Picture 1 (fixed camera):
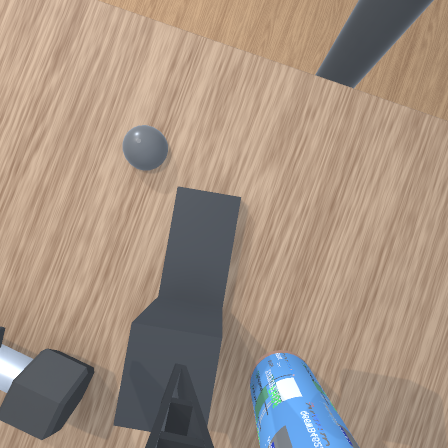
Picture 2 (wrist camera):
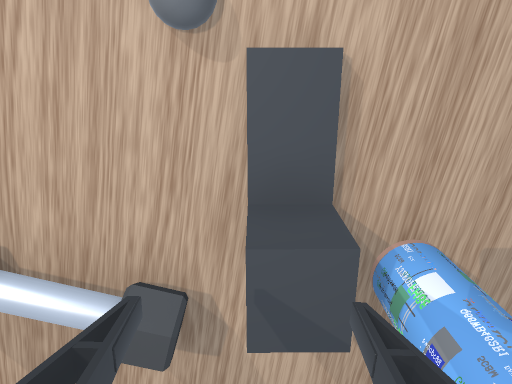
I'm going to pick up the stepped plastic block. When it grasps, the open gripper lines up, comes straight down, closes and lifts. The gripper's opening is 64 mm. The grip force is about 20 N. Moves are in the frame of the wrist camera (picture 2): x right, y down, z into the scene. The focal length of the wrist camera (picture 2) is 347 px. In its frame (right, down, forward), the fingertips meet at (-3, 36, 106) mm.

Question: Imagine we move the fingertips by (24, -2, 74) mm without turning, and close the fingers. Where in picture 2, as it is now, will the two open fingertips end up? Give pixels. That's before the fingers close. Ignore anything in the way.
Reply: (235, 255) and (357, 258)

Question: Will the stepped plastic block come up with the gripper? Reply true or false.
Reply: true
